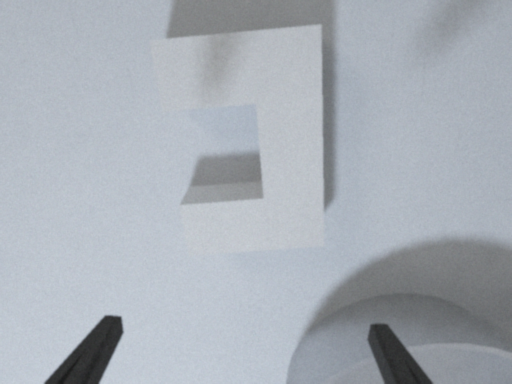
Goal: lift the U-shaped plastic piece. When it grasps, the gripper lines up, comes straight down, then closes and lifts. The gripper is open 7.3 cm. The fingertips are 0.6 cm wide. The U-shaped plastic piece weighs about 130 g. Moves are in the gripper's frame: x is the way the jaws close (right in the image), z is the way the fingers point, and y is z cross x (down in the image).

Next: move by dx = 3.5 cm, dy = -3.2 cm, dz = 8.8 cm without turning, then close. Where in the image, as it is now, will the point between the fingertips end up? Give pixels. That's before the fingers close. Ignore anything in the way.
(321, 150)

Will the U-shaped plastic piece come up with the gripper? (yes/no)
yes
